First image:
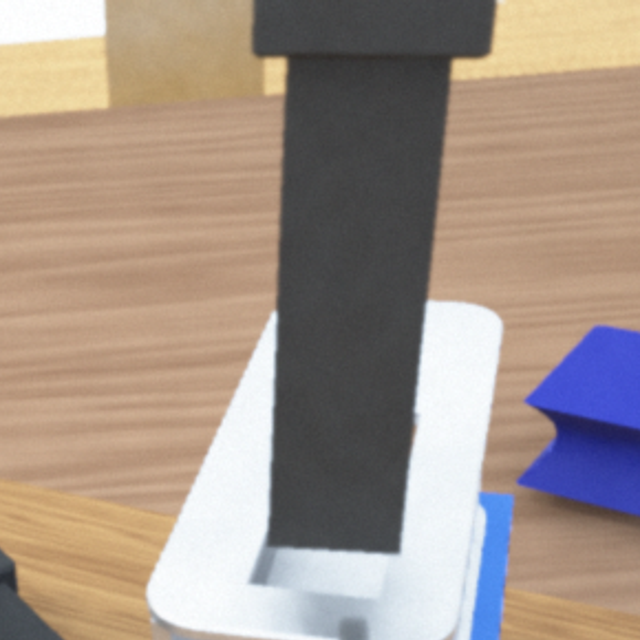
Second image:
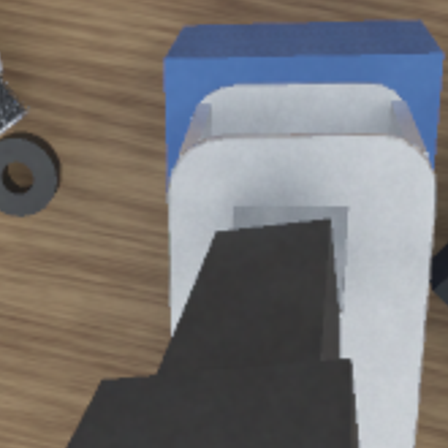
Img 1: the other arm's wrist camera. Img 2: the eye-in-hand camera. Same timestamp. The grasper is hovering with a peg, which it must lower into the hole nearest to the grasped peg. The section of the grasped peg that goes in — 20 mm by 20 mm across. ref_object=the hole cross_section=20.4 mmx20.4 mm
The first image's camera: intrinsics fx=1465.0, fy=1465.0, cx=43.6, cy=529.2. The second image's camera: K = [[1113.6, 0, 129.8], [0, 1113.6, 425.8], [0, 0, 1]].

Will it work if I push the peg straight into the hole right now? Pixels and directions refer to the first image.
No. Tilt the peg's back end 2° left and 3° to the far side, pivoting on its tip. Roll it 7° clockwise, as seen from its back end. Move the peg 1.8 mm left and 0.7 mm to the near side. Then guide it straight in.
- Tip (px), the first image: (334, 513)
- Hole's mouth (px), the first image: (322, 556)
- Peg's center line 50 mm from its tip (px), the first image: (356, 214)
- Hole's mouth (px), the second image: (288, 260)
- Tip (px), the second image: (278, 280)
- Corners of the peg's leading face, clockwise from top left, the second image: (215, 231), (330, 218), (341, 327), (229, 338)
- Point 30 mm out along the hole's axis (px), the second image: (287, 323)
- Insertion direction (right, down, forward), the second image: [0.13, -0.46, 0.88]
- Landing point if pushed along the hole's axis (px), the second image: (279, 265)
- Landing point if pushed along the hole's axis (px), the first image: (333, 553)
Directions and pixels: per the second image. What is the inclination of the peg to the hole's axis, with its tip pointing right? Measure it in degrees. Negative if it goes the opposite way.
+3
